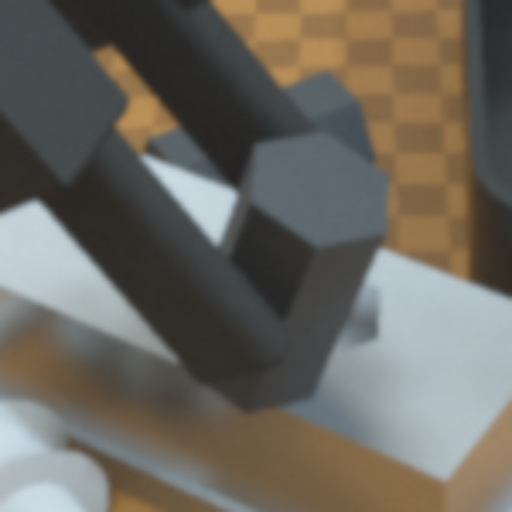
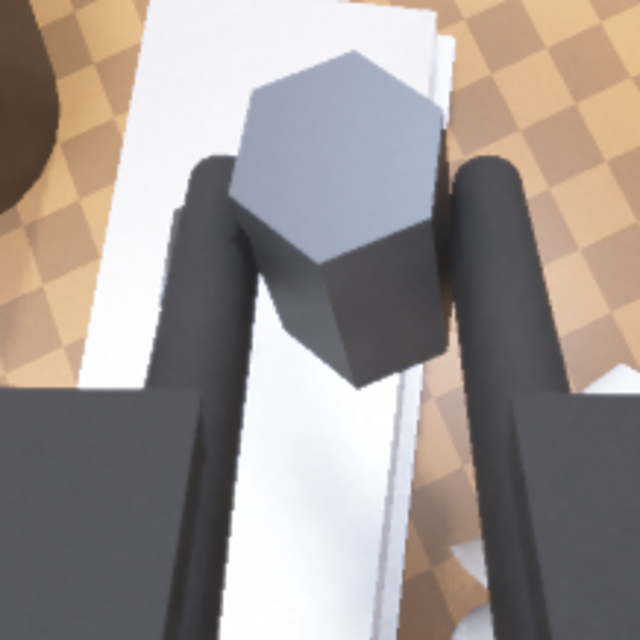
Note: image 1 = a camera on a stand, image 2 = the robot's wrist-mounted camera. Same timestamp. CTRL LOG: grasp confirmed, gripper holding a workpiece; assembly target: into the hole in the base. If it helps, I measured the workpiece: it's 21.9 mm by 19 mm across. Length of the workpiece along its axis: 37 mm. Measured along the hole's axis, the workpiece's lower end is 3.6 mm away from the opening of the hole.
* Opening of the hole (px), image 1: (315, 312)
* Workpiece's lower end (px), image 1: (251, 355)
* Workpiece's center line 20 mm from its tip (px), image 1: (287, 268)
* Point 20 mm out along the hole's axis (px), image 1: (311, 210)
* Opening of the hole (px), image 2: (243, 268)
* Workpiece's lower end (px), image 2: (371, 293)
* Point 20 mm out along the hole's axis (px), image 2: (213, 259)
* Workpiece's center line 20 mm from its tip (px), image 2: (354, 223)
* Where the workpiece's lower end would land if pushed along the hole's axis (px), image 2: (373, 294)
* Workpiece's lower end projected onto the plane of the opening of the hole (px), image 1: (252, 373)
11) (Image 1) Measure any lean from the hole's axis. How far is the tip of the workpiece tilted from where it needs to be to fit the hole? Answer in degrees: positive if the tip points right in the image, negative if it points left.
-17°
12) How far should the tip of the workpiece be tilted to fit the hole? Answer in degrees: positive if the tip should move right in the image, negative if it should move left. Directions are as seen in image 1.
+17°
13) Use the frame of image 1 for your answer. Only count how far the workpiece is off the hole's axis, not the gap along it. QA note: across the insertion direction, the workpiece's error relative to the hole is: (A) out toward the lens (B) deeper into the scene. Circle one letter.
A
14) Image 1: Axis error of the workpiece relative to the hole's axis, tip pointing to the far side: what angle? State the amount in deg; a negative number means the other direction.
8
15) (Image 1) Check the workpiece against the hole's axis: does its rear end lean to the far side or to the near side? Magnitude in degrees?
8° to the near side
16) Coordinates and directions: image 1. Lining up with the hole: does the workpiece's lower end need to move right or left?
Right
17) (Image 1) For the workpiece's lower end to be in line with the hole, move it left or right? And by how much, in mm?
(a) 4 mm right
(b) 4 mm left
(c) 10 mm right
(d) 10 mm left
c
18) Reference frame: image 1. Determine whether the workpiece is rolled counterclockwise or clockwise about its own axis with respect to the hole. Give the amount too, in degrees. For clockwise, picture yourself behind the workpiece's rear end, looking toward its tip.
0°
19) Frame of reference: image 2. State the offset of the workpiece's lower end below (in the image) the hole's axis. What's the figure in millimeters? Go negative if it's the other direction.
3
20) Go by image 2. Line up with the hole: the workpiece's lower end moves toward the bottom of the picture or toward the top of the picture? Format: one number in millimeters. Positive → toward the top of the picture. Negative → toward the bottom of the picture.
3
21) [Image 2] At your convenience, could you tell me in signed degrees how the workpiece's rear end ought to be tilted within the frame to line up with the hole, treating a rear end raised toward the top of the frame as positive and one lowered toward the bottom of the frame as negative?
-19°
